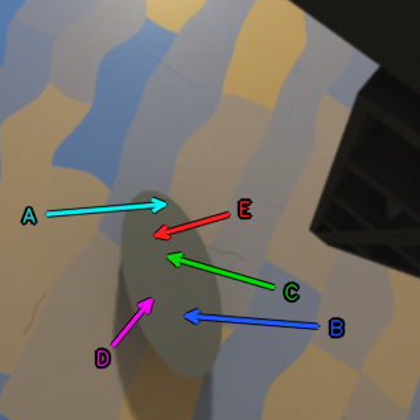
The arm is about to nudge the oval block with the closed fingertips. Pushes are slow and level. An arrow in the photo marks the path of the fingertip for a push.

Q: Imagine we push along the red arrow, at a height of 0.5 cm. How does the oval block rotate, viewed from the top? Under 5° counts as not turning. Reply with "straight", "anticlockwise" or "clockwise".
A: anticlockwise

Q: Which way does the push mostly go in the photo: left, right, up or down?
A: left

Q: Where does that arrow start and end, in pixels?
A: From [227, 214] to [156, 235]
